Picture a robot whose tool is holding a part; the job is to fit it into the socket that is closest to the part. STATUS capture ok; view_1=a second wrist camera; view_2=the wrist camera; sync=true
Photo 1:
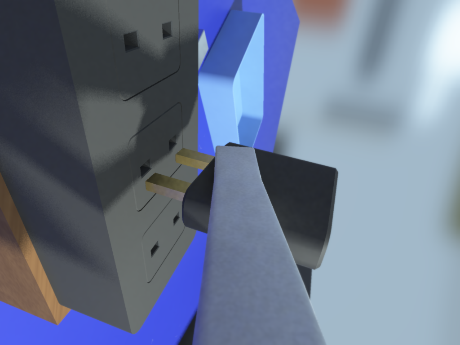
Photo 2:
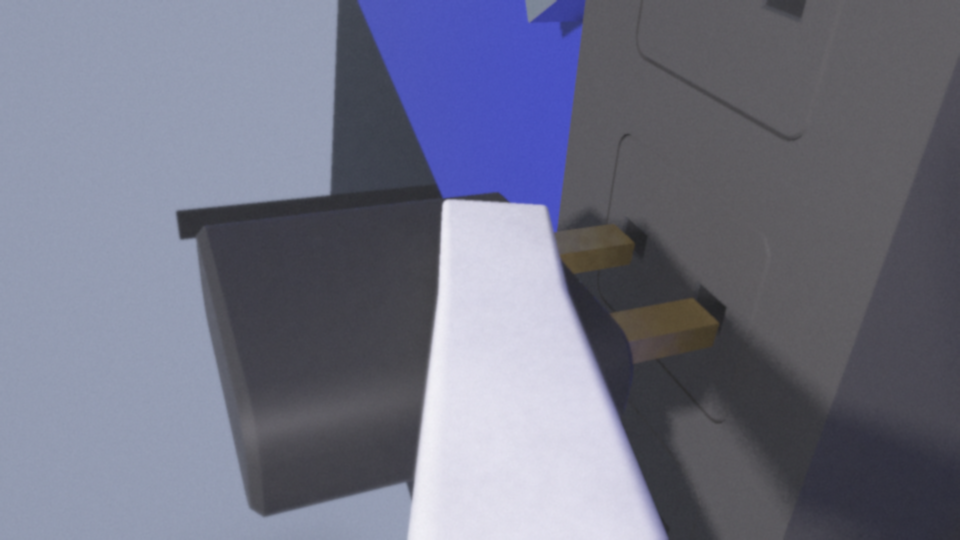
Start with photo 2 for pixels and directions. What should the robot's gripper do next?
Roll the part 2.0° anticlockwise, as seen from its tail end. Shift the part 1.2 mm toward the top of the picture and 5.2 mm away from the viewer. Then push it straight in.
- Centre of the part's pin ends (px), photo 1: [165, 166]
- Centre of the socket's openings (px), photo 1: [160, 154]
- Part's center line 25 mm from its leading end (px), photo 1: [223, 183]
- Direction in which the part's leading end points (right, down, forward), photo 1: [-0.93, -0.26, 0.25]
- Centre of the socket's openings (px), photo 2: [668, 271]
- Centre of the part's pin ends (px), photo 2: [662, 279]
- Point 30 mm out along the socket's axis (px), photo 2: [492, 298]
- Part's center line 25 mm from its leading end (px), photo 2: [512, 305]
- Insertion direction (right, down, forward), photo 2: [0.93, -0.13, 0.33]
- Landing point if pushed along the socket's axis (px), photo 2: [687, 275]
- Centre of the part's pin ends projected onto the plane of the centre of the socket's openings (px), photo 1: [154, 164]
